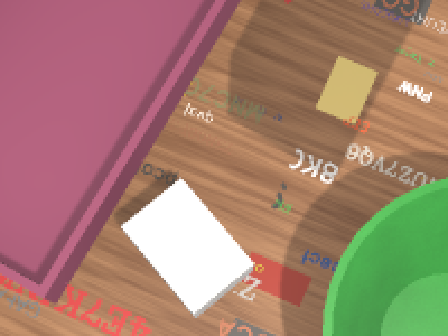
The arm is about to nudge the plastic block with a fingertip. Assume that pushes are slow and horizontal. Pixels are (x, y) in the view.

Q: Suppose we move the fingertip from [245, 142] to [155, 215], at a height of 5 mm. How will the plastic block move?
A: It slides, and turns counterclockwise by about 35° (seen from above).
